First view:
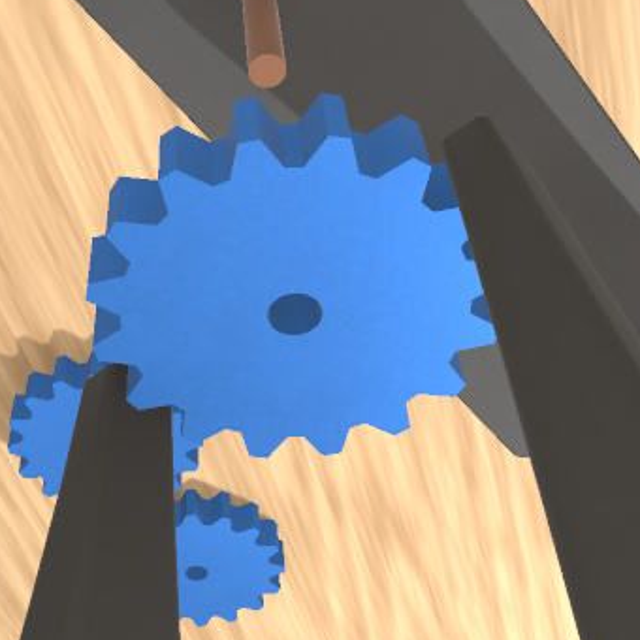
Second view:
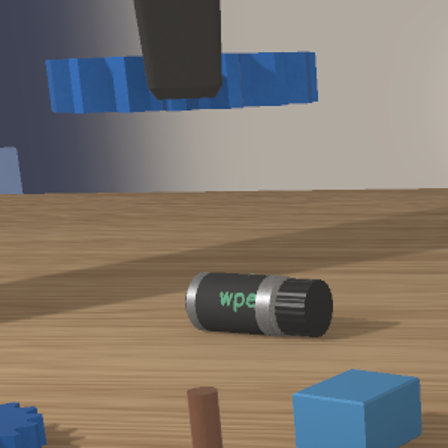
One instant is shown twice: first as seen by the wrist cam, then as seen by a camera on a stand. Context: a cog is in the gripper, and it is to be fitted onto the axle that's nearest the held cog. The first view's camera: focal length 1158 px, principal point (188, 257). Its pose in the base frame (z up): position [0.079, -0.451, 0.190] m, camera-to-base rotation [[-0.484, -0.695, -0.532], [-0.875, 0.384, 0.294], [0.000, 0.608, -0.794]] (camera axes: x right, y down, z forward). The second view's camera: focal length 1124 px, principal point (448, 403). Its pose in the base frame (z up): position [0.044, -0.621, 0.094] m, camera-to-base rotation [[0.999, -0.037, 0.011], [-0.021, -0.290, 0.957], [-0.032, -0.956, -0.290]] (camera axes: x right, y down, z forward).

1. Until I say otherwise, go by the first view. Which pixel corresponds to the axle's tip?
(267, 71)

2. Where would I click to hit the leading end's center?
(289, 267)

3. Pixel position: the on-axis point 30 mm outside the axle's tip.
(280, 184)

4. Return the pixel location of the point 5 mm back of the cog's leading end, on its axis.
(292, 295)

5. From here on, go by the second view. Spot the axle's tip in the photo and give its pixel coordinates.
(202, 390)

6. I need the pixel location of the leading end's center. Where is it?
(187, 106)

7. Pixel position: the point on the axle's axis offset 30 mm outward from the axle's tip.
(185, 227)

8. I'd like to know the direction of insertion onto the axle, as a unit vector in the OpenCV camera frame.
[0.03, 0.96, 0.29]

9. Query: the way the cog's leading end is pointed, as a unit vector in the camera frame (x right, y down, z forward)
[0.03, 0.96, 0.29]

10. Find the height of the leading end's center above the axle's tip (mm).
50.6 mm

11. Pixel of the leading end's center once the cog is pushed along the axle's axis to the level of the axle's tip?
(215, 391)

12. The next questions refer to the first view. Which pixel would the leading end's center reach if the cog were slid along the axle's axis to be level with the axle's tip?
(265, 54)

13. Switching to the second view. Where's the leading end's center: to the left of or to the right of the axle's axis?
right

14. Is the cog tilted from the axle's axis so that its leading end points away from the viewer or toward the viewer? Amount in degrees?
0°

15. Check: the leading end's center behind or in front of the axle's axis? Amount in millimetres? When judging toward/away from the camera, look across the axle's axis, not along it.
in front, 1.5 mm

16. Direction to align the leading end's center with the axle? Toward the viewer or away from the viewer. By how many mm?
away, 1.5 mm
